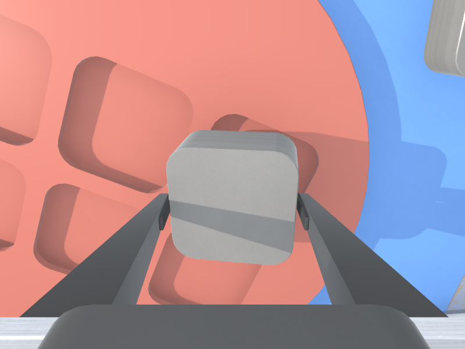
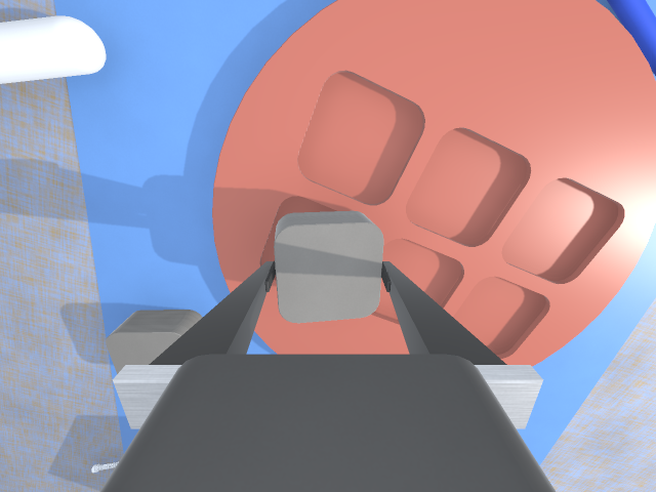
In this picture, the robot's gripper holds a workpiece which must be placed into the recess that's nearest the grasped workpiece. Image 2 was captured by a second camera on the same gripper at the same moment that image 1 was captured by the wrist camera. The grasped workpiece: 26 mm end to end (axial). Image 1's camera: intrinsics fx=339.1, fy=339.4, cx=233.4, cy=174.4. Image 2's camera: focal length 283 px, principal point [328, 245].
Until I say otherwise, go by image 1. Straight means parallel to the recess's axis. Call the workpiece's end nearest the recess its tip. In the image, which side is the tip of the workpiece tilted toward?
Right
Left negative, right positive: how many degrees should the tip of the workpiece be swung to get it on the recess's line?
-8°
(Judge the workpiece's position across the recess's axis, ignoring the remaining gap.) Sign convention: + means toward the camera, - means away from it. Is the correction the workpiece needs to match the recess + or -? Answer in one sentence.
The correction is -.
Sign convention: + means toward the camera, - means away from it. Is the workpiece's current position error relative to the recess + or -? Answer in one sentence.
The error is +.
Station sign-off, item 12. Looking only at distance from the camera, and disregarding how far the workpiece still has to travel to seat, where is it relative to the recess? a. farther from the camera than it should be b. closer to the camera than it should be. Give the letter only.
b
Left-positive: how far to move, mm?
-6 mm
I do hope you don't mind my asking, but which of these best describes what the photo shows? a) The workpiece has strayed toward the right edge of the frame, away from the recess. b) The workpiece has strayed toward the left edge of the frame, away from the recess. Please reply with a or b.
b
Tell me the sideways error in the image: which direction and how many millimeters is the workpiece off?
Left, 6 mm
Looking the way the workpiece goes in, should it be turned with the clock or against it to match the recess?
With it
